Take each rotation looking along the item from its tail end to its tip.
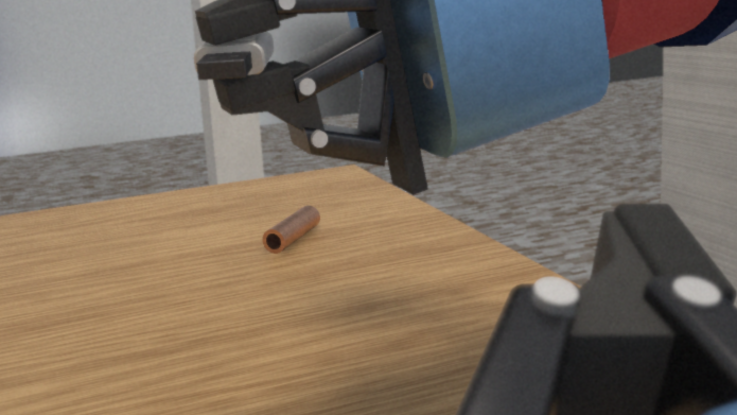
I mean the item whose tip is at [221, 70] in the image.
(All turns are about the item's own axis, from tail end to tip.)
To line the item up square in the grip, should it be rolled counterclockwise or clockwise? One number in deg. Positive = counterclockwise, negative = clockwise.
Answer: -9
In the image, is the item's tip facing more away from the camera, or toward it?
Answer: Toward
